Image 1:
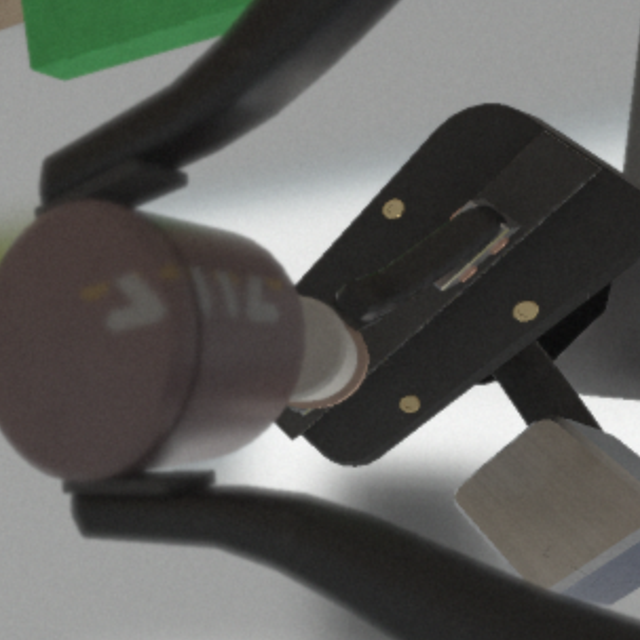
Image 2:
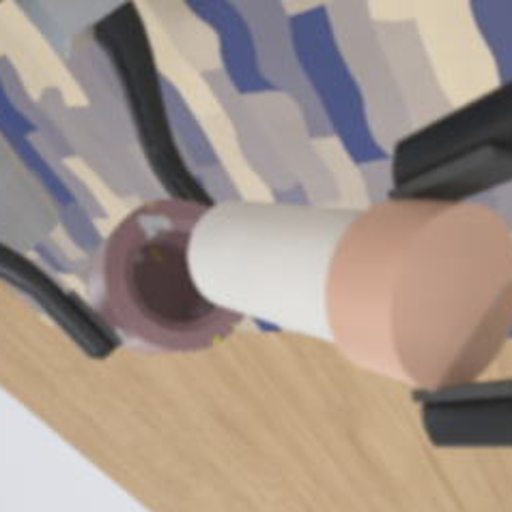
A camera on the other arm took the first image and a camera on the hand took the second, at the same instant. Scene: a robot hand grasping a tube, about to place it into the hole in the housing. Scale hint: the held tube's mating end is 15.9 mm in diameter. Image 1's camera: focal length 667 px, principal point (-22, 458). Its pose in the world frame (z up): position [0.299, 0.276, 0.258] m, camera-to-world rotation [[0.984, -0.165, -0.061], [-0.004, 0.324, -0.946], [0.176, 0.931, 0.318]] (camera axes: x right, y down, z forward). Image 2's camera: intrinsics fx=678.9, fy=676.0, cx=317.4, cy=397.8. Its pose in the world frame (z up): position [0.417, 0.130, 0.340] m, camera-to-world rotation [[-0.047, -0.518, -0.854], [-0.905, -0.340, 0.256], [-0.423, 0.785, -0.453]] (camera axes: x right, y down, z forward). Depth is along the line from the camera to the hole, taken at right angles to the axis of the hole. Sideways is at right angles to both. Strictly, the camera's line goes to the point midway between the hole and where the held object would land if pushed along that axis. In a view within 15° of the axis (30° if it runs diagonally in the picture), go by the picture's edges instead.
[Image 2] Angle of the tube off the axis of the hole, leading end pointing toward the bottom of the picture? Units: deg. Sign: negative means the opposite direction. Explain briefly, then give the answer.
Leading end at (233, 254)
30 mm back along its center line: (364, 281)
If it were straight, that would be at (322, 211)
The difference has a component of 81.7 px toward the bottom of the picture
At about 8.91 px/mm, that's 81.7 / 8.91 = 9.2 mm
Its back end leans asin(9.2 / 30) = 18° that way, so its leading end points toward the top of the picture
So: -18
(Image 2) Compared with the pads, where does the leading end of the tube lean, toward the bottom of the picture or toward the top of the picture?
up
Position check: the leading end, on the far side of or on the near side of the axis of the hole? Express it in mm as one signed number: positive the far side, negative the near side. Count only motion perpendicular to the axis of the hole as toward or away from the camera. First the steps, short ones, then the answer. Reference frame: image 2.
Image 2: leading end at (233, 254), hole at (182, 275)
Image 1: leading end at (287, 348), hole at (191, 347)
Let g be the gap along the axis, d the offset away from image 2's camera, and s the offset downward in image 2
s ≈ 0.5 mm
In image 2 it looks 8.2 mm out along the axis: 0.29 g + 0.96 d - 0.01 s = 8.2
In image 1 it looks 13.9 mm out along the axis: 0.53 g - 0.35 d - 0.77 s = 13.9
Solving: g = 27.2 mm, d = 0.3 mm
So: 0.3
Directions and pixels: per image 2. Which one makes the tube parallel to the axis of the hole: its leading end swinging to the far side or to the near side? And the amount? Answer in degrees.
4° to the far side
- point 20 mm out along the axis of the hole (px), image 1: (268, 349)
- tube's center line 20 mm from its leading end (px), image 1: (302, 355)
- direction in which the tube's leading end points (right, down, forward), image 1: [-0.52, 0.07, -0.85]
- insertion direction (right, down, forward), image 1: [-0.76, 0.10, -0.64]
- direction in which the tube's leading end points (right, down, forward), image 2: [-0.60, -0.27, 0.75]
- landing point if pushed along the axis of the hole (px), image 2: (185, 277)
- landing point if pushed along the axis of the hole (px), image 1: (187, 346)
